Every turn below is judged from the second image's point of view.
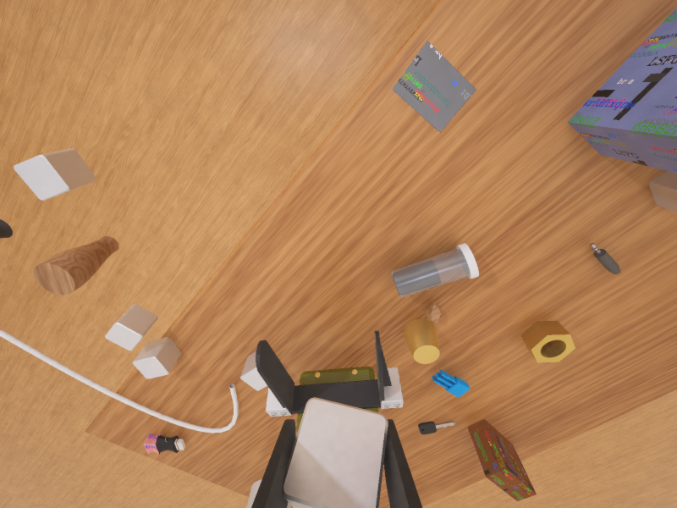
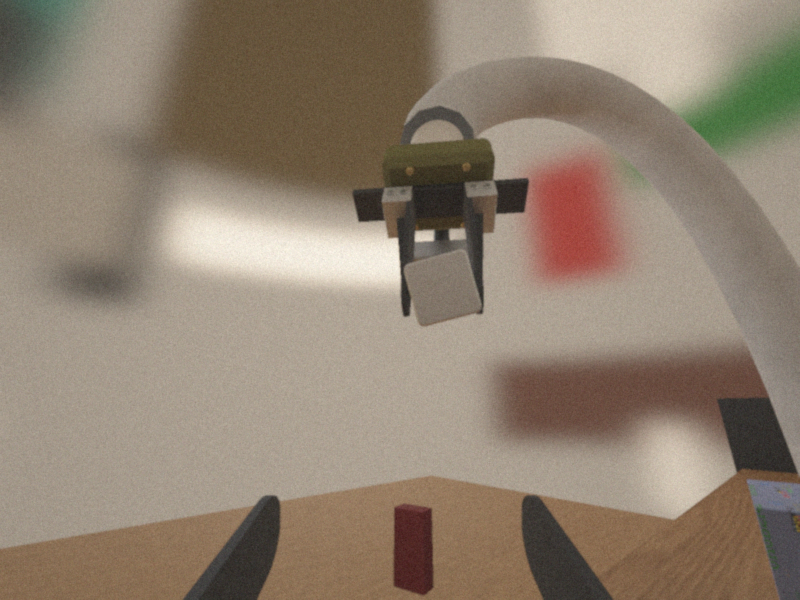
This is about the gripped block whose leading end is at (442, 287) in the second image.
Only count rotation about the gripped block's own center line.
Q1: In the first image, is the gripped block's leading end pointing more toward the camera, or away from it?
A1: Away
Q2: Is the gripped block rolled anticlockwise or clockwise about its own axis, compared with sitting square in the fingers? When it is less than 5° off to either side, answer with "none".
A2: Anticlockwise
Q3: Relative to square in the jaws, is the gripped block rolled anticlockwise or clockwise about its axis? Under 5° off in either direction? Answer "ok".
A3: Anticlockwise
